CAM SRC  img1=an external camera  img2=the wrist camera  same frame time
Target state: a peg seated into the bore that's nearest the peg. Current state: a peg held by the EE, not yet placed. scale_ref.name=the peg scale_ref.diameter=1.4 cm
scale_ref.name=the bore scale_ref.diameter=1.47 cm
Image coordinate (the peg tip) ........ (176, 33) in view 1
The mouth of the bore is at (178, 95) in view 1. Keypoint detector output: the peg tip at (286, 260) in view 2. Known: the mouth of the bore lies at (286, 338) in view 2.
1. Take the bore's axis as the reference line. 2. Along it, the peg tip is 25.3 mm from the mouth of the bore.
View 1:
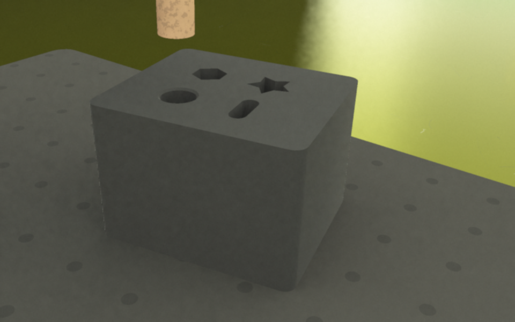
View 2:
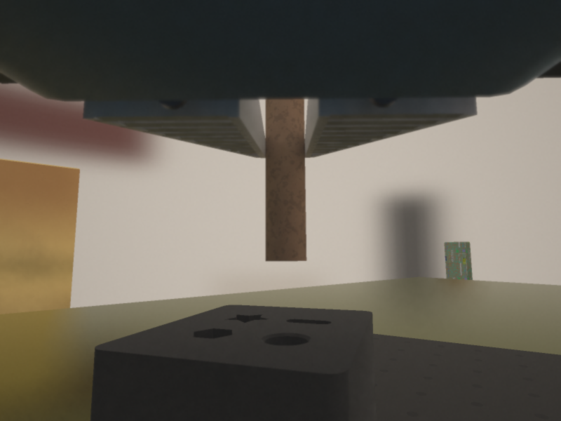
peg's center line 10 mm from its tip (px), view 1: (175, 6)
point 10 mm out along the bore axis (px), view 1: (177, 71)
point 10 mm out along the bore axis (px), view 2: (286, 307)
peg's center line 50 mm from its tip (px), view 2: (284, 119)
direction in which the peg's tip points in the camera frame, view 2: [0.01, 0.99, -0.13]
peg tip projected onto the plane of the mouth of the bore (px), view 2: (286, 338)
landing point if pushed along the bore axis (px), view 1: (178, 95)

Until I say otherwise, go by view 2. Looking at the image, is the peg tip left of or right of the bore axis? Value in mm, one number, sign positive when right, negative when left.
0
